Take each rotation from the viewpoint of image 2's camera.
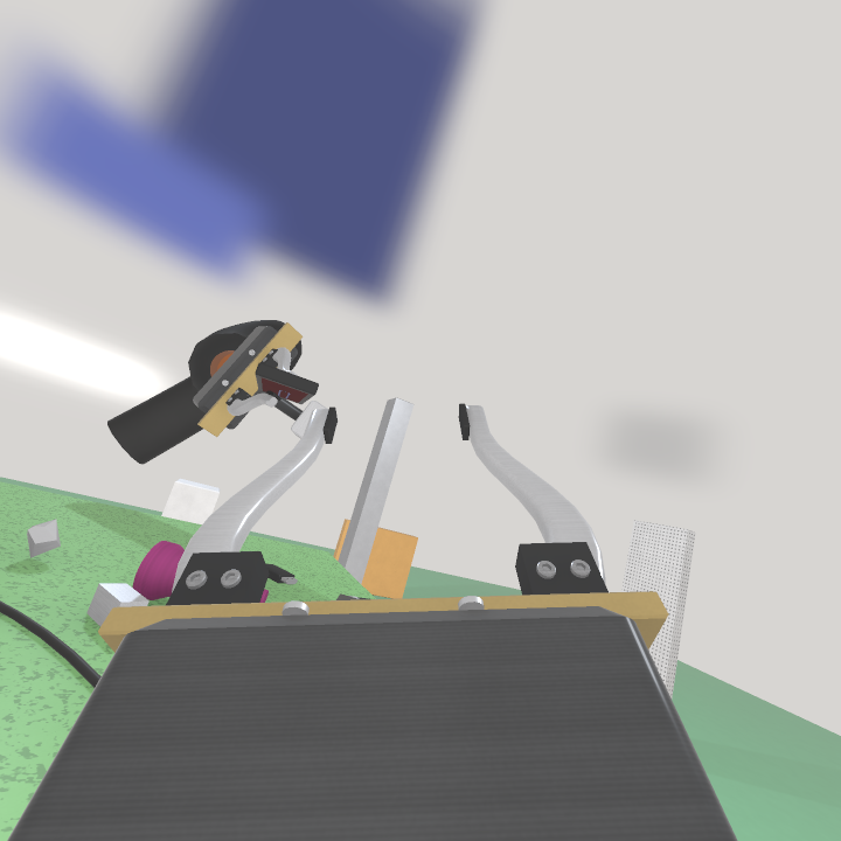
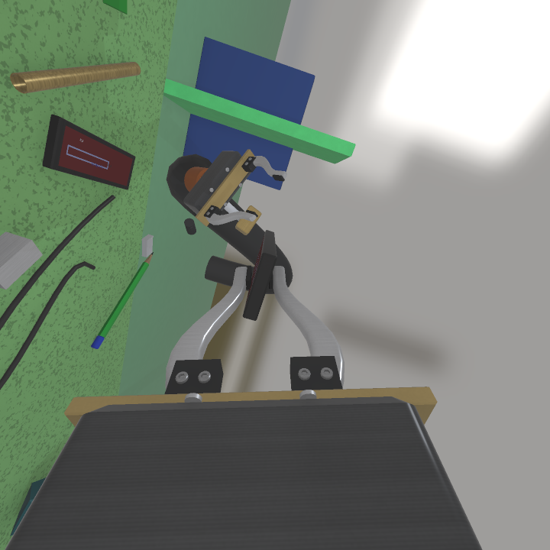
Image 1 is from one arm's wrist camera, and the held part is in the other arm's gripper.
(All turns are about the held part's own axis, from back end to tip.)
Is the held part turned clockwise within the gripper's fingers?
Yes
